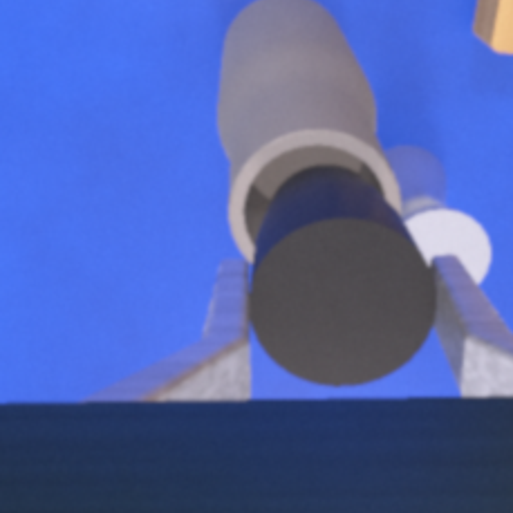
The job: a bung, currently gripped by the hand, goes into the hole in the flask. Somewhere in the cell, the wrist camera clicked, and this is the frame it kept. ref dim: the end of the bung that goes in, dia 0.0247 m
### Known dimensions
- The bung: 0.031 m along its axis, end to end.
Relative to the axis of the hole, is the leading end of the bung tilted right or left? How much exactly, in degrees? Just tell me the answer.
right, 0.4°
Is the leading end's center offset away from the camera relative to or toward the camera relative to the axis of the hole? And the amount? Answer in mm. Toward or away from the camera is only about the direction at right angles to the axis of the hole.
away, 1 mm
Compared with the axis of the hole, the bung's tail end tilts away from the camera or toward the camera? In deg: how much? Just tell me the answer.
toward, 1.4°
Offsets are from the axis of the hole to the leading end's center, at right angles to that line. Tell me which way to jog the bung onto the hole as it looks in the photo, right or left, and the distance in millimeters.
Left, 1 millimeter
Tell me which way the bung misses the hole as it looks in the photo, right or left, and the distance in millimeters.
Right, 1 millimeter
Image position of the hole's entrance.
x=315, y=212
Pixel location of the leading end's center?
x=325, y=218
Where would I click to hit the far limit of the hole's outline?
x=328, y=275
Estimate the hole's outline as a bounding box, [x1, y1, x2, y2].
[243, 145, 386, 276]
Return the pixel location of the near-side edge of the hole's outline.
x=301, y=146
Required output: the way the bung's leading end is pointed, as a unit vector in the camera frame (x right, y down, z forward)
[0.02, -0.30, 0.95]
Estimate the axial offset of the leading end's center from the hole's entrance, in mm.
2 mm
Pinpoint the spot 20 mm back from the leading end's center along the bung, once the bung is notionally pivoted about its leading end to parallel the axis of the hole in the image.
x=337, y=272
